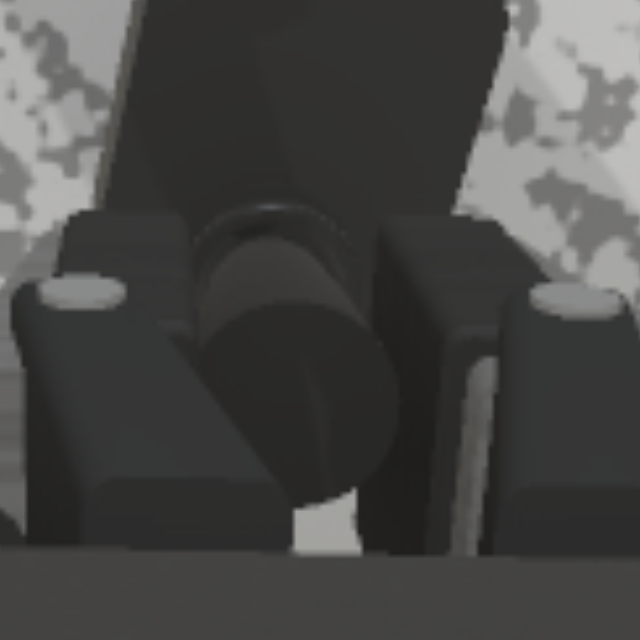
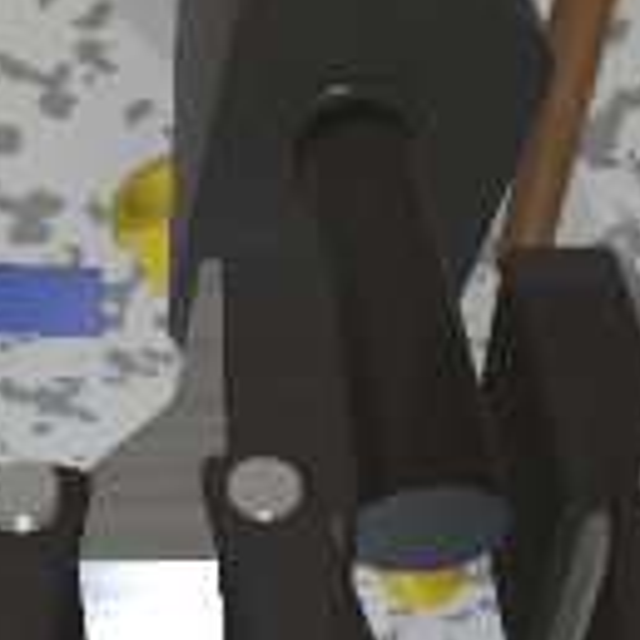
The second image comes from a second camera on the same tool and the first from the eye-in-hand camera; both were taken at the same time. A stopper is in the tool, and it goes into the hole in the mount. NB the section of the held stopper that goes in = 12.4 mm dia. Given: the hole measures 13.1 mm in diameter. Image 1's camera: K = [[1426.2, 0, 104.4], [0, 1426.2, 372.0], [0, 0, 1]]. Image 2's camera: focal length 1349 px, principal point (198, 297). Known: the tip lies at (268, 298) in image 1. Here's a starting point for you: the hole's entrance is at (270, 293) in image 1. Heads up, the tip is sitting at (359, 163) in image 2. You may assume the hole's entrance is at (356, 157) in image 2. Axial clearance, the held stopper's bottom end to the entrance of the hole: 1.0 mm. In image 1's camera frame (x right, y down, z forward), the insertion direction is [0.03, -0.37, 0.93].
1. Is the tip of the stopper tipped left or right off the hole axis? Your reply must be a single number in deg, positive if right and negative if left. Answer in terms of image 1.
0
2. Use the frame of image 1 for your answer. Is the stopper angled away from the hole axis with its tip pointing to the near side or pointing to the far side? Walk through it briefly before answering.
Tip at (268, 298)
30 mm back along its center line: (284, 371)
If it were straight, that would be at (302, 438)
The difference has a component of 67.0 px to the near side
At about 13.41 px/mm, that's 67.0 / 13.41 = 5.0 mm
Its rear end leans asin(5.0 / 30) = 10° that way, so its tip points to the far side
=> far side
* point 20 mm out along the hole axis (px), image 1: (291, 377)
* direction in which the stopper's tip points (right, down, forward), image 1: [0.08, -0.22, 0.97]
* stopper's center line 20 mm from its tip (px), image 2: (389, 327)
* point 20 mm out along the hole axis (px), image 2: (376, 295)
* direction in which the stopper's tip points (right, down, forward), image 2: [-0.05, -0.77, 0.64]
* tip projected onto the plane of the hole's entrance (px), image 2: (359, 156)
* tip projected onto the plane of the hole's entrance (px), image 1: (267, 294)
